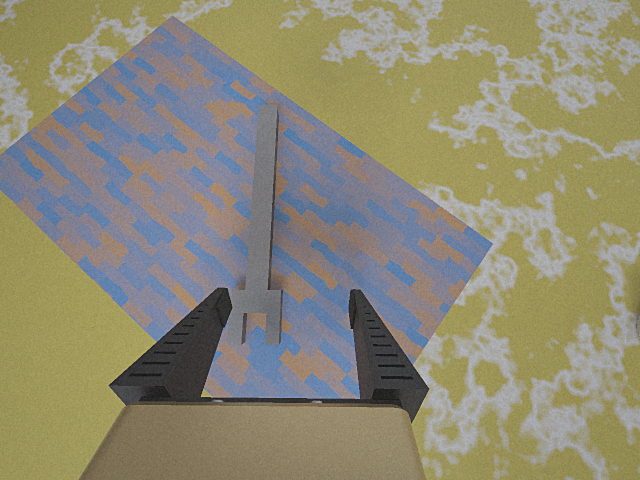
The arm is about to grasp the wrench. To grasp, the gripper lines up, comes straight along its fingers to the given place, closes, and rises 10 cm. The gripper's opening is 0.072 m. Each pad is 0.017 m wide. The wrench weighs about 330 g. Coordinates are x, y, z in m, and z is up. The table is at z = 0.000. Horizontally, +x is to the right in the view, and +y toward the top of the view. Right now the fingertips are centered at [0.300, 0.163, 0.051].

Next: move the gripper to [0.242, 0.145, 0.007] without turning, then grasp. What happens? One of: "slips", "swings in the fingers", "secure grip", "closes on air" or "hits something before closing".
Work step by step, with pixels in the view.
Open fingertips: [172, 321] and [267, 322]
Their height above the table: 0.007 m
Way in: a finger hits the wrench at [271, 343].
Answer: hits something before closing
